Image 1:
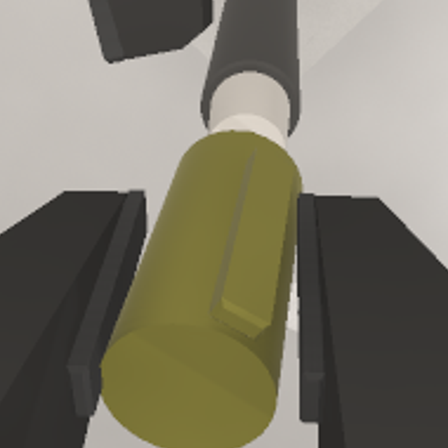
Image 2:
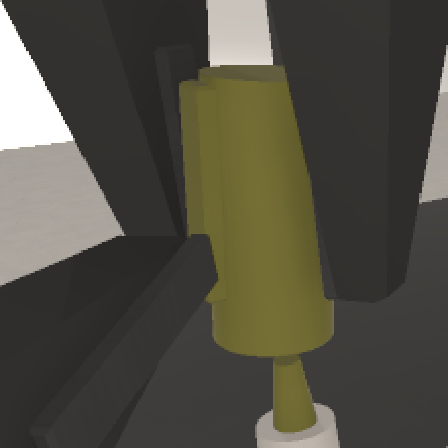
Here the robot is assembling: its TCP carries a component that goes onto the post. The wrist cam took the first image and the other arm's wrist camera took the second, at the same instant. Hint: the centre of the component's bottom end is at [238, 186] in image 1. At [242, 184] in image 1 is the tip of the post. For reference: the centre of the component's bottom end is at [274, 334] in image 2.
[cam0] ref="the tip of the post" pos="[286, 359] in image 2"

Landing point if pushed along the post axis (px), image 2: [279, 366]
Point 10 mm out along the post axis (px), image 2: [278, 298]

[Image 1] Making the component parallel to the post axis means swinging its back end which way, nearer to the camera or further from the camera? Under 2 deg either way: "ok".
Nearer

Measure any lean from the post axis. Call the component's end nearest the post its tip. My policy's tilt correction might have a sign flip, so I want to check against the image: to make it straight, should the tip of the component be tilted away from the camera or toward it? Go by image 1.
The tip should be tilted away from the camera.
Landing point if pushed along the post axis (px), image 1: [240, 168]
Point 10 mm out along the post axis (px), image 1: [239, 220]

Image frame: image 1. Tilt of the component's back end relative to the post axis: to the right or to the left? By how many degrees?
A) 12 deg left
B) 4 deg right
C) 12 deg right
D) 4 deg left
D
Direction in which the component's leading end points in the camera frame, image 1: [0.12, -0.55, 0.83]
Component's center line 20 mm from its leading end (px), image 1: [215, 278]
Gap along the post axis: 5 mm

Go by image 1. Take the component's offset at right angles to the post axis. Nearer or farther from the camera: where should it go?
farther

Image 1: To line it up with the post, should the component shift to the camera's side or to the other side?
the other side
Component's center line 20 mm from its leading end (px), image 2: [270, 202]

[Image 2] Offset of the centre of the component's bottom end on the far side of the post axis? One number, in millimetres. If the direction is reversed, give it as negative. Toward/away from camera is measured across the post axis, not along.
-2

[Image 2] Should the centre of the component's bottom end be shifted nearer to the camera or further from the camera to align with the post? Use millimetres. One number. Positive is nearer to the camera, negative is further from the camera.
-2
